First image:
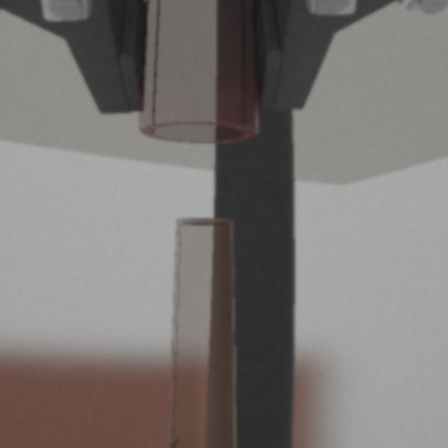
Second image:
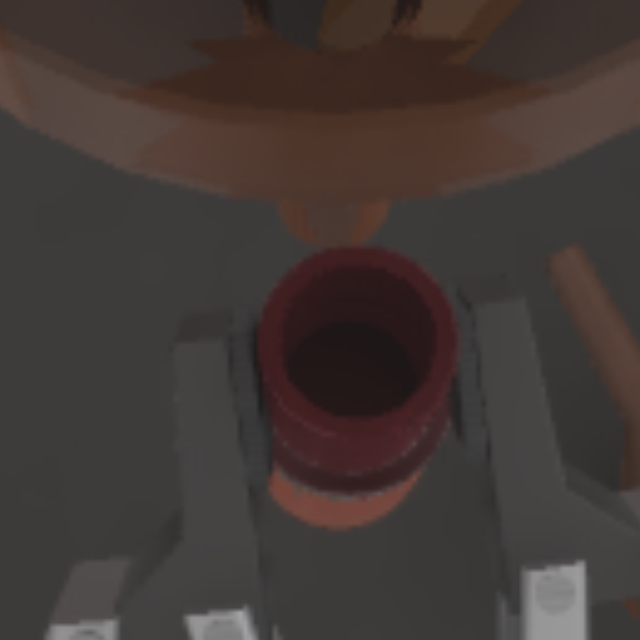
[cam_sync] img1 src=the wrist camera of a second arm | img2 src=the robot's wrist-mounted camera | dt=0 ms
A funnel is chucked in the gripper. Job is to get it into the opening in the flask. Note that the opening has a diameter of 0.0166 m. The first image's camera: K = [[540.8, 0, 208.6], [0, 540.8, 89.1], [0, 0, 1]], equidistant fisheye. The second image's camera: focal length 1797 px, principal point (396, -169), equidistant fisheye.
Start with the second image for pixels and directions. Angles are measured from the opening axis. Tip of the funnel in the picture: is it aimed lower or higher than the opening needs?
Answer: lower
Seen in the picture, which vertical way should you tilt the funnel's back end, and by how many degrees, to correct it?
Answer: Down, 5.1°
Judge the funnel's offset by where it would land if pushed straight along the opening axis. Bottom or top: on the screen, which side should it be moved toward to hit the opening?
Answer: bottom
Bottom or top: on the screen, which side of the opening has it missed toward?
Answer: top
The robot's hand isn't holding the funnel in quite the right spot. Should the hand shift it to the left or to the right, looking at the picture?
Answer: It should shift it to the right.
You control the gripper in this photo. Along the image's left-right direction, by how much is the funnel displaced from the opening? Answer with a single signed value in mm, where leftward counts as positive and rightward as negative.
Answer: +3.0 mm
